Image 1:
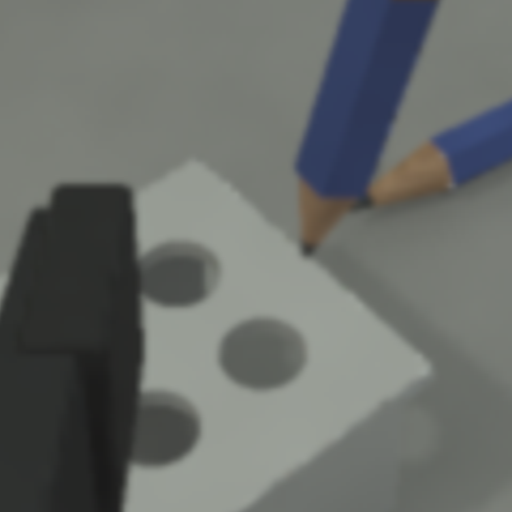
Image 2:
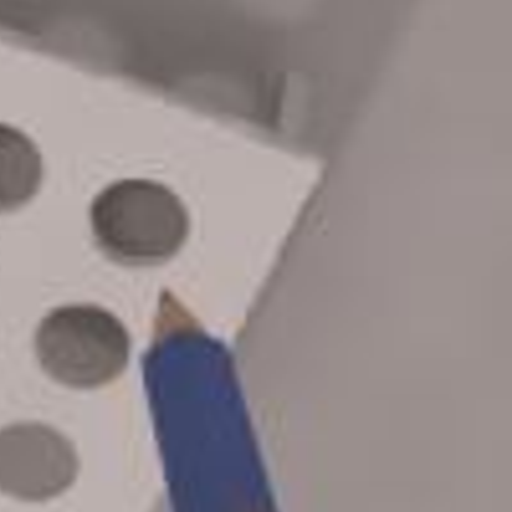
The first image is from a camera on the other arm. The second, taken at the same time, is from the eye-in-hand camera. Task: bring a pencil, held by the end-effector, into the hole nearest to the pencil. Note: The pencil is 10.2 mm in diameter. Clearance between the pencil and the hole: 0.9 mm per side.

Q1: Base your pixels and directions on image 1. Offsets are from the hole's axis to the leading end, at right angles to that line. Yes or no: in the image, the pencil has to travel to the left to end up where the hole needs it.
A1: Yes
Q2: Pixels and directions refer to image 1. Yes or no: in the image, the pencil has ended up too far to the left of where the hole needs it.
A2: No
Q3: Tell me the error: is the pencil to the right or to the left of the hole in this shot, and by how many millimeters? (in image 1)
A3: To the right, 5.6 millimeters
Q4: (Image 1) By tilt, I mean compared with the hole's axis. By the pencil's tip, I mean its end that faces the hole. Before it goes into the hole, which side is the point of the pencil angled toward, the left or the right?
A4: It's angled toward the left.
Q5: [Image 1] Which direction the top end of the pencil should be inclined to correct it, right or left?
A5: It should be inclined to the left.
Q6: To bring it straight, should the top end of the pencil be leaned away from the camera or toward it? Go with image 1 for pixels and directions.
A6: Lean it 4.9 degrees away from the camera.
